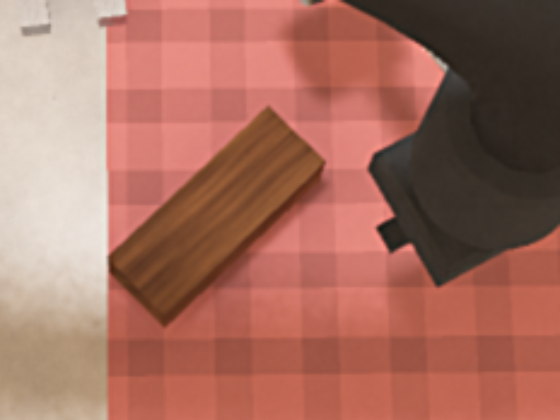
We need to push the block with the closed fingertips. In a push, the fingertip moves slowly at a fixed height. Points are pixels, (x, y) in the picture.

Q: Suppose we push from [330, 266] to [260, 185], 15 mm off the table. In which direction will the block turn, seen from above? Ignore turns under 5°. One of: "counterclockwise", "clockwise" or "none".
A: counterclockwise
